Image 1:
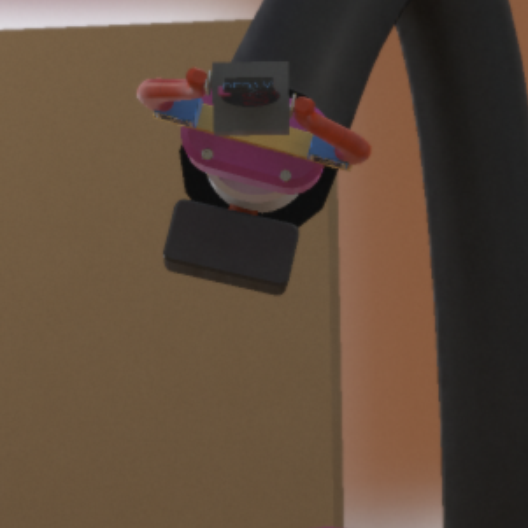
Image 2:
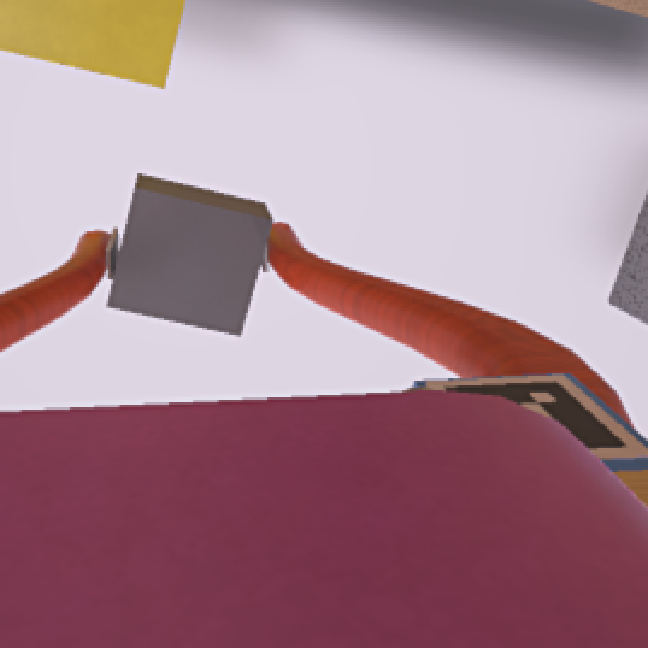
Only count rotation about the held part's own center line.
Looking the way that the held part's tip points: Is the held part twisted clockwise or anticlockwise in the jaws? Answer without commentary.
Clockwise
